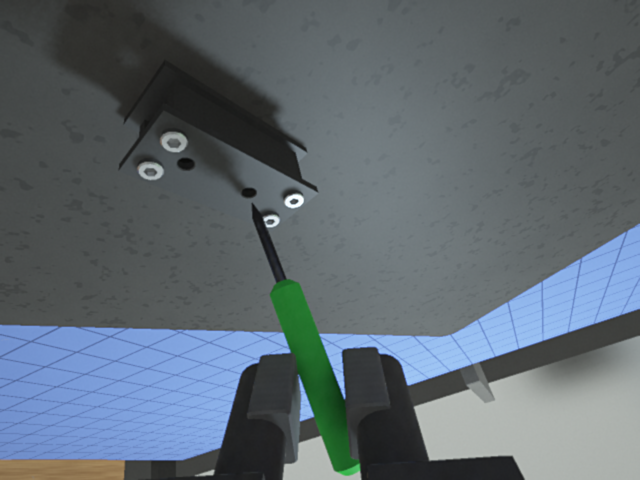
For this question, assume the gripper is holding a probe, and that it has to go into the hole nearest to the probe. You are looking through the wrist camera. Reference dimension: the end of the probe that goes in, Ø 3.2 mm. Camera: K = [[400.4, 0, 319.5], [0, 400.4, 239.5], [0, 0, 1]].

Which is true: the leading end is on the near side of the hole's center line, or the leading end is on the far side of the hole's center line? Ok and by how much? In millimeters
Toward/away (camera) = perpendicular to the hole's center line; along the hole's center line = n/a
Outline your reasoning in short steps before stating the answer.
Leading end at (252, 202), hole at (248, 193)
Gap along the axis ≈ 1.3 mm
Pushed straight in, it lands at (251, 199)
Its miss has a component of 6.8 px to the far side
Scale that way ≈ 2.32 px/mm
Offset = 6.8 / 2.32 = 2.9 mm
=> Far side, 2.9 mm

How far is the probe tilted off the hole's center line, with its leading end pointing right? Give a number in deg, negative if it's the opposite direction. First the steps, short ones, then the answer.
Leading end at (252, 202)
50 mm back along its center line: (315, 370)
If it were straight, that would be at (276, 372)
The difference has a component of 41.7 px right
At about 4.17 px/mm, that's 41.7 / 4.17 = 10.0 mm
Its rear end leans asin(10.0 / 50) = 12° that way, so its leading end points left
=> -12

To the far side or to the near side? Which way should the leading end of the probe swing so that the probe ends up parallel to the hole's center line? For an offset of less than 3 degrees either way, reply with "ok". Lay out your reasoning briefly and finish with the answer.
If it were straight, the probe would be seen about 49° from end-on
It's seen about 67° from end-on
Its rear end leans 67 - 49 = 18° to the far side, so its leading end points to the near side
=> Far side

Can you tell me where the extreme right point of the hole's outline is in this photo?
(256, 192)

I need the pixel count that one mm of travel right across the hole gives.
3.5

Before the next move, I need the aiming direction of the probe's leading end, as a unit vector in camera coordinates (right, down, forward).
[-0.37, -0.90, 0.25]
